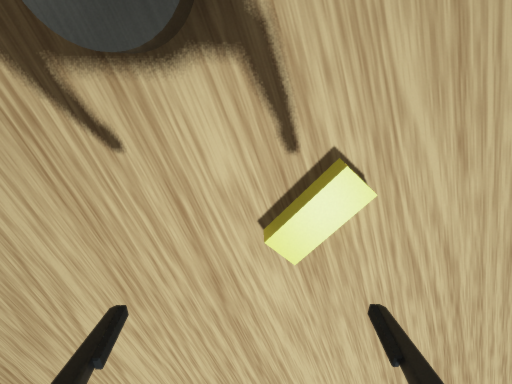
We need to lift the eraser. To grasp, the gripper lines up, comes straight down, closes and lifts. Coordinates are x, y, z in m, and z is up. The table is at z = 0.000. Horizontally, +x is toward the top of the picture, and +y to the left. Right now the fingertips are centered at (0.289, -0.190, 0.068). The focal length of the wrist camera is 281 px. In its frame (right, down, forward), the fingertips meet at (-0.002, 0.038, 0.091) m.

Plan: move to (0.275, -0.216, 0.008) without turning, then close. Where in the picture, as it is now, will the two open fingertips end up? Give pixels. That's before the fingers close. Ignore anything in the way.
(225, 239) and (369, 239)

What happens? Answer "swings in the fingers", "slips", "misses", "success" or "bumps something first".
success

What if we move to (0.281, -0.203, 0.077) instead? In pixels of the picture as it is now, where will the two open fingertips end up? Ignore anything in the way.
(166, 351) and (417, 349)

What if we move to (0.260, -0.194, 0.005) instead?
(189, 257) and (326, 257)

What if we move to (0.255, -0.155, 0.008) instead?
(118, 268) and (256, 268)
